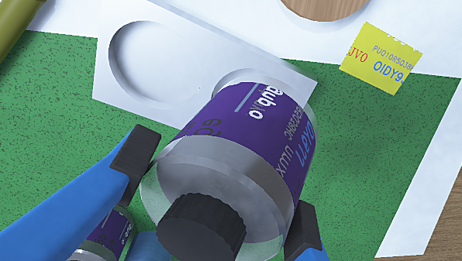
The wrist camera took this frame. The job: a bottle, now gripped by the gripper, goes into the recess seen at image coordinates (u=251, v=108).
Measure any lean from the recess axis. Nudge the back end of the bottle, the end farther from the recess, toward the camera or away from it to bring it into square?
Toward the camera

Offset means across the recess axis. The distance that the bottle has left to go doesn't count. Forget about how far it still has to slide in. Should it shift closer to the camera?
No

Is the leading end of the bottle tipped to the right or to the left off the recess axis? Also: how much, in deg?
Right, 18°

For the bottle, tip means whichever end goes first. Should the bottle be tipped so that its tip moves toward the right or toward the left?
Its tip should move toward the left.
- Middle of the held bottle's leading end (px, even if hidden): [265, 127]
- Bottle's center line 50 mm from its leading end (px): [229, 188]
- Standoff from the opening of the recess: 9.6 cm
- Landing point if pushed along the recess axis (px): [264, 65]
